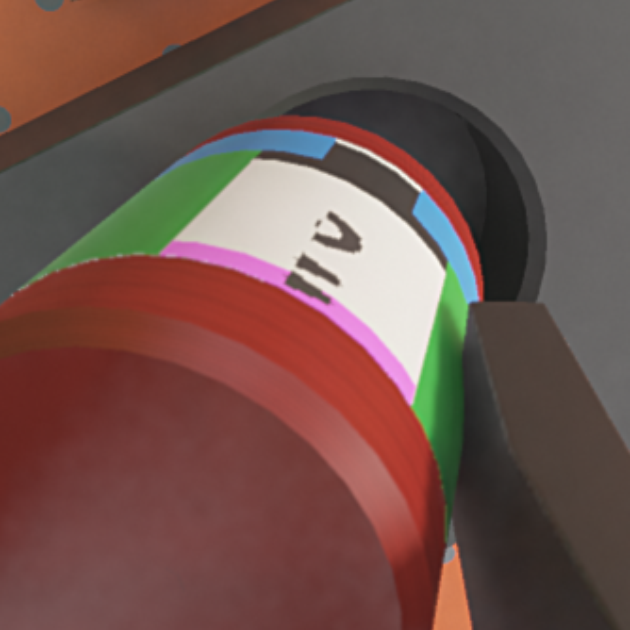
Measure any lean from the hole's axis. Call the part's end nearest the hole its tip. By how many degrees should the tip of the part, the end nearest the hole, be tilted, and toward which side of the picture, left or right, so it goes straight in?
18° to the left
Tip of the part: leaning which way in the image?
Right
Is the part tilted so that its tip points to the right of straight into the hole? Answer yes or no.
yes
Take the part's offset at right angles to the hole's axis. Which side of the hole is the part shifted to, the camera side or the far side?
The camera side, 3.6 mm.
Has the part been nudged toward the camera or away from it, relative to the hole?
Toward it
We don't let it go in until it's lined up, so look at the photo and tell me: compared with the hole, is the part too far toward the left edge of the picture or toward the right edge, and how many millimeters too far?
Toward the left edge, 8.5 mm
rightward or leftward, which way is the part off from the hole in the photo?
leftward
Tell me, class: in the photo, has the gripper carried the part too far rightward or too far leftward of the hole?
It has carried it too far leftward.
